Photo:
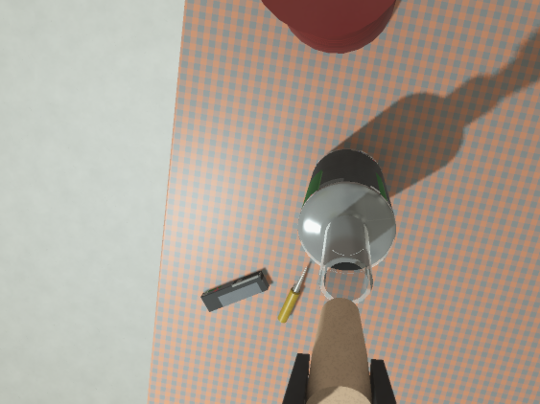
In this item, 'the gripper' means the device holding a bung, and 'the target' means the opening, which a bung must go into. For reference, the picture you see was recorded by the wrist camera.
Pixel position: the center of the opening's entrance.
(345, 282)
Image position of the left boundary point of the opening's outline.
(323, 280)
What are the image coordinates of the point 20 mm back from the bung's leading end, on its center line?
(339, 353)
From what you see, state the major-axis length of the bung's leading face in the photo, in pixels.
38
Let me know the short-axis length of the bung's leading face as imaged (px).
32
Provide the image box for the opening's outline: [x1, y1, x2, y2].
[323, 262, 368, 301]
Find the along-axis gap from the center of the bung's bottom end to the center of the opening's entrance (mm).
16
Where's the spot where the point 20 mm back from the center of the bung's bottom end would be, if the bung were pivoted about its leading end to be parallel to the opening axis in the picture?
(338, 352)
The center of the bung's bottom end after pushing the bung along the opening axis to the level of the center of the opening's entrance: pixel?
(341, 289)
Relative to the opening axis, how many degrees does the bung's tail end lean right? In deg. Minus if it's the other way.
+1
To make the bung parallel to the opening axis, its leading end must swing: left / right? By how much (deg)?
1 deg right
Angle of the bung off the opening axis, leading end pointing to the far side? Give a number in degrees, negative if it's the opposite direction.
-1
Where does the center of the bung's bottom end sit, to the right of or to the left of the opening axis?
left
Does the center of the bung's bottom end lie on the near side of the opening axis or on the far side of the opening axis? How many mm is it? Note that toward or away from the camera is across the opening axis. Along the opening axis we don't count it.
5 mm to the far side
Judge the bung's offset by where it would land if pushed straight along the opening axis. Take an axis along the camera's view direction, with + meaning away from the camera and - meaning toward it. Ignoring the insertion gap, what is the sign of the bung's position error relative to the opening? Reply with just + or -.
+
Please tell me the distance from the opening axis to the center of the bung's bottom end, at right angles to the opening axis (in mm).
5
